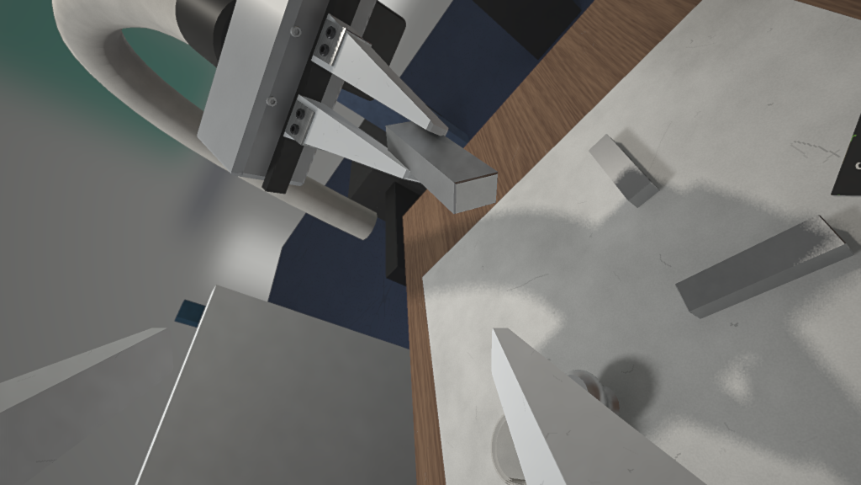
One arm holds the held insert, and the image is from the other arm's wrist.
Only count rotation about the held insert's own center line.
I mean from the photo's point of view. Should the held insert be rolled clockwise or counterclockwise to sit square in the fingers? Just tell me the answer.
clockwise
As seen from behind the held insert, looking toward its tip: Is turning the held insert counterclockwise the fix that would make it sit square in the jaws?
yes
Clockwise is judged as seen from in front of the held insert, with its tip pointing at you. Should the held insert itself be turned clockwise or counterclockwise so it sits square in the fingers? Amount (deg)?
32° clockwise
